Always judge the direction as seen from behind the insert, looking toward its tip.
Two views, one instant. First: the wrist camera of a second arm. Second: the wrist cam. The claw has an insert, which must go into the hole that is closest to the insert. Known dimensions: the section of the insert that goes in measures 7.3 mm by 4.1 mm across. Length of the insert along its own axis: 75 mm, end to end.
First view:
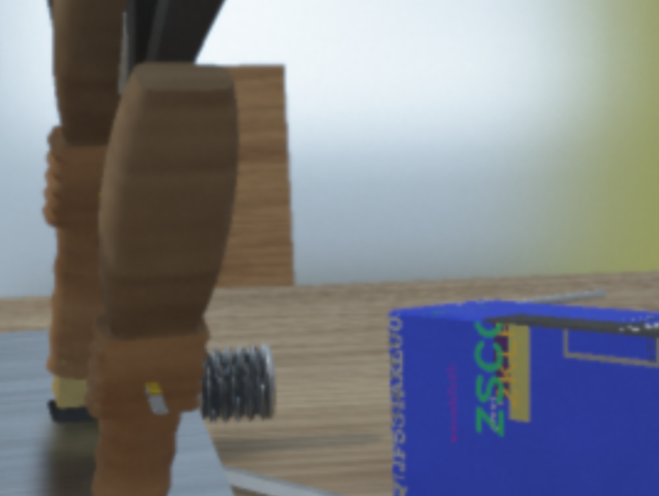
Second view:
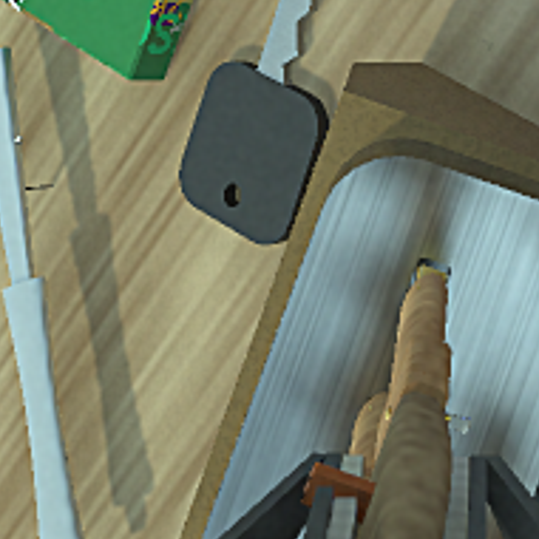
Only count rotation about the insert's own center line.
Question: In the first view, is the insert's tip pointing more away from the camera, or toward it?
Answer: away
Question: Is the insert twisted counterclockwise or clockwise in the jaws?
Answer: clockwise
